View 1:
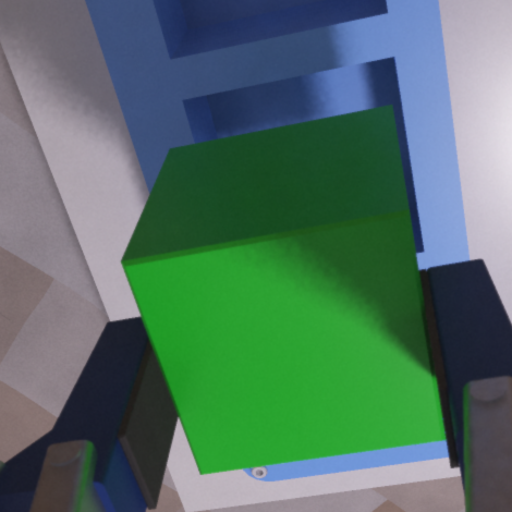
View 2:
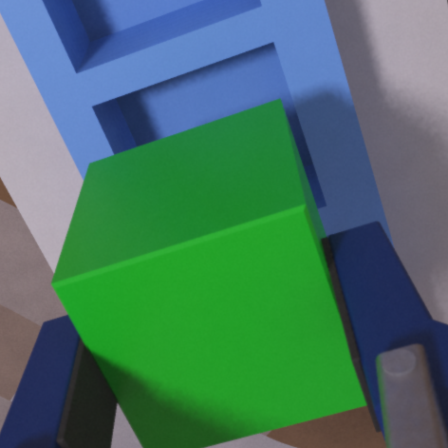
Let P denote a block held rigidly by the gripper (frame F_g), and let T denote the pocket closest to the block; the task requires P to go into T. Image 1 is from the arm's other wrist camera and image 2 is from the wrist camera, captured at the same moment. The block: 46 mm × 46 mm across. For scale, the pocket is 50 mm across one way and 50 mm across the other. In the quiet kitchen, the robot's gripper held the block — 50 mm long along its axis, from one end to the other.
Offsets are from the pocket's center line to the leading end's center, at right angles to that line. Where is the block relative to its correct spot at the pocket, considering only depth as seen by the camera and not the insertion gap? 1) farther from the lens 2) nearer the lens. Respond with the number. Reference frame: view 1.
2

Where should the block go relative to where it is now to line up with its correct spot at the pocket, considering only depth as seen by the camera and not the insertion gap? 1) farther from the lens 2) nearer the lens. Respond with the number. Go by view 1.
1

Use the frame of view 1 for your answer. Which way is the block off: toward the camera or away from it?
Toward the camera, 1.1 mm.
